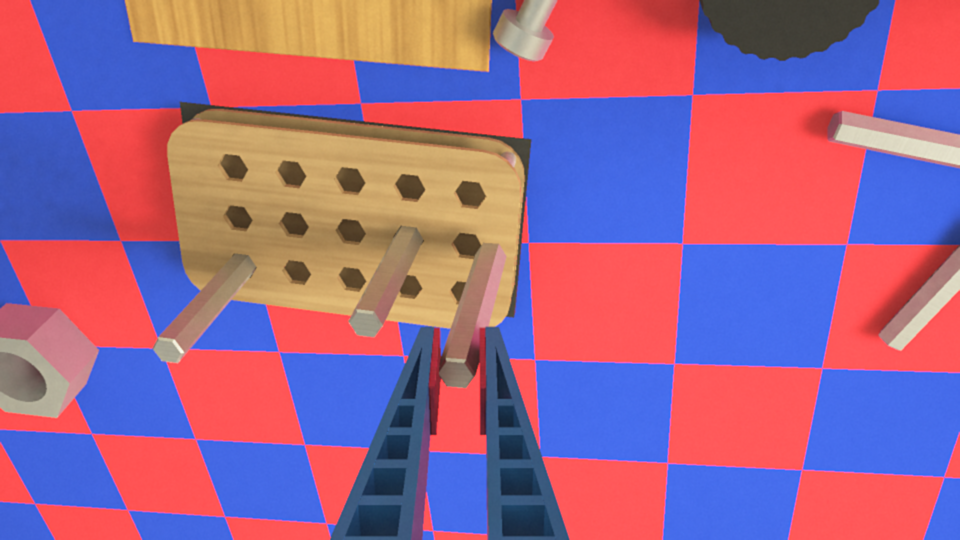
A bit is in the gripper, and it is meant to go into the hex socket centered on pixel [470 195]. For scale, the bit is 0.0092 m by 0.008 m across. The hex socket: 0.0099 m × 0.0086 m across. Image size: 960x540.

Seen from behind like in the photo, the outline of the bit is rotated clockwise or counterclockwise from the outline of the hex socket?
counterclockwise
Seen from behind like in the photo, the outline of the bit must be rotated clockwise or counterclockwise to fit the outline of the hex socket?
clockwise
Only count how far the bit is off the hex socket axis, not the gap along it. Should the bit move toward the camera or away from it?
toward
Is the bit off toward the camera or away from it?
away
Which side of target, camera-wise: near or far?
Far.
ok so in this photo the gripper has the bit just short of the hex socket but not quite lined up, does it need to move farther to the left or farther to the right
farther to the left
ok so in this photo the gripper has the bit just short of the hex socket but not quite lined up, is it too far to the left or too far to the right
too far to the right
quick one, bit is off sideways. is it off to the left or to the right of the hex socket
to the right
